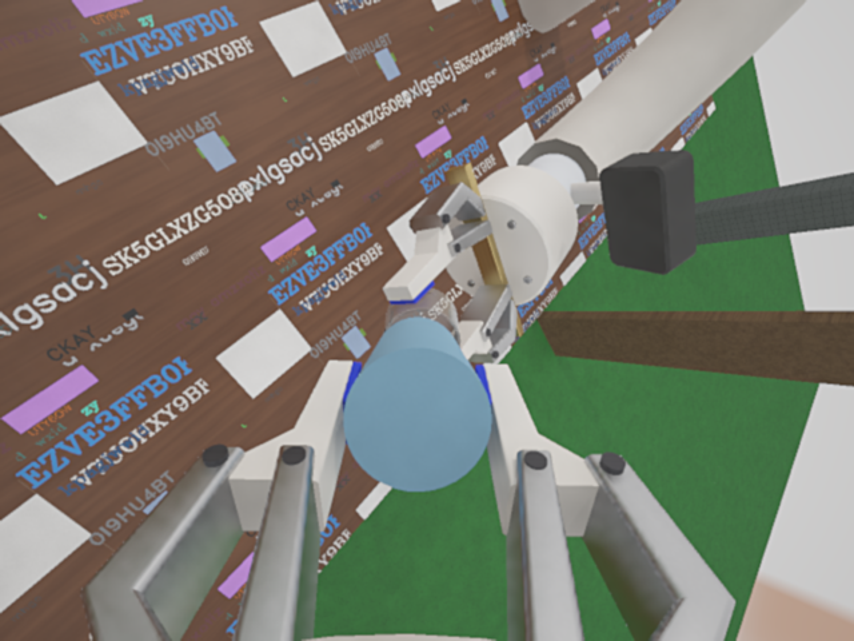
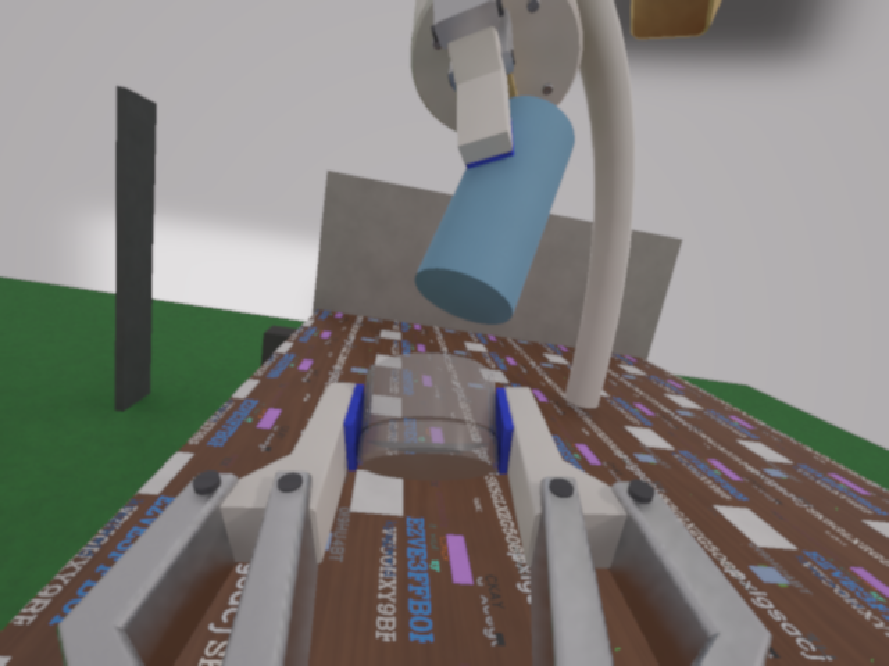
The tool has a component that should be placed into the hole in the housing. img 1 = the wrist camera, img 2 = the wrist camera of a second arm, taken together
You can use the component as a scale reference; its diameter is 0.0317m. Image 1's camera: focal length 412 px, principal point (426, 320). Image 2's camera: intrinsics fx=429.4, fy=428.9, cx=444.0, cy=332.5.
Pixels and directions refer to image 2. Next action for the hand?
Swing the component's rear end 20.6 degrees left and 8.4 degrees away from the camera, pivoting on its tip. Shift the component 9.0 mm left and 1.6 mm away from the camera. Then guide it straight in.
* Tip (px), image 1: (417, 358)
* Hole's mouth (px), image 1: (421, 343)
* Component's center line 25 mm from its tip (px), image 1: (417, 374)
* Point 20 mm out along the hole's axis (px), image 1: (421, 369)
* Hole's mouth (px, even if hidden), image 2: (430, 379)
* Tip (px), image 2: (462, 298)
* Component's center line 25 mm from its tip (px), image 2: (489, 233)
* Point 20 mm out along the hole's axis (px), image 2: (432, 318)
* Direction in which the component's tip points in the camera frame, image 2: [-0.36, 0.87, -0.33]
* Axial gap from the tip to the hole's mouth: 26.1 mm
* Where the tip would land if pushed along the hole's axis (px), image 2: (463, 378)
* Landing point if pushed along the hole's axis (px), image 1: (418, 325)
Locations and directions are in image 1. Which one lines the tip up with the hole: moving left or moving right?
Right
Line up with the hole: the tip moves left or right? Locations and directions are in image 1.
Right
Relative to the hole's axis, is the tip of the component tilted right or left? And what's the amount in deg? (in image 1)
0.5 degrees left
